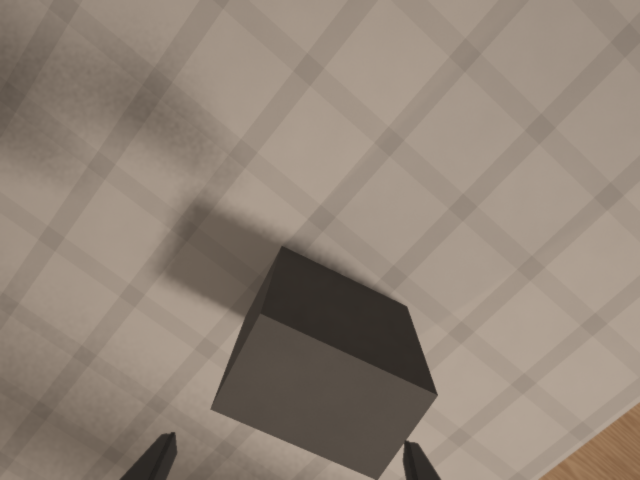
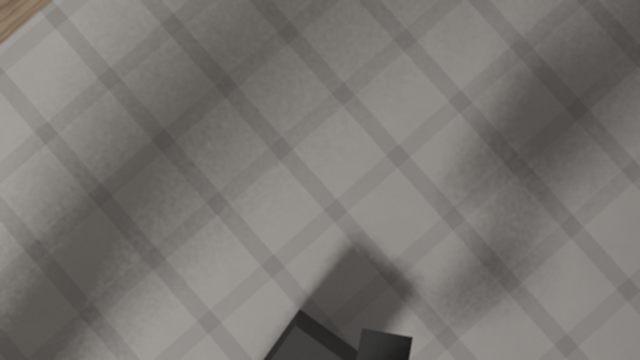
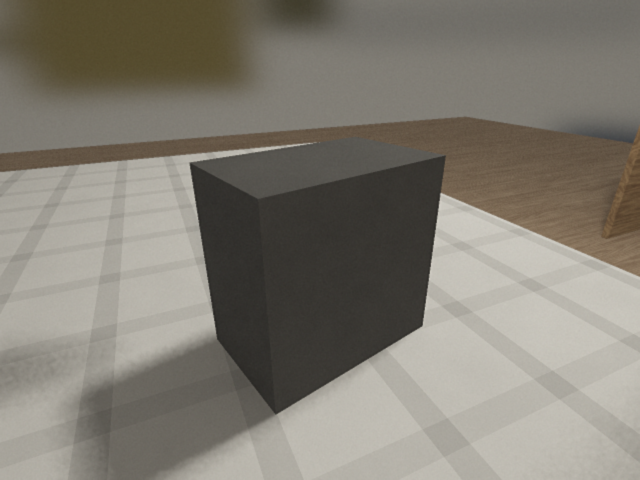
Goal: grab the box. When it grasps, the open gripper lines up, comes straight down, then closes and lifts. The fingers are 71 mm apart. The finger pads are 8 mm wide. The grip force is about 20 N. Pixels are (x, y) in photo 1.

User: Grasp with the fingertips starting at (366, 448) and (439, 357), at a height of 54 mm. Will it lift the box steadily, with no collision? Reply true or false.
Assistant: false
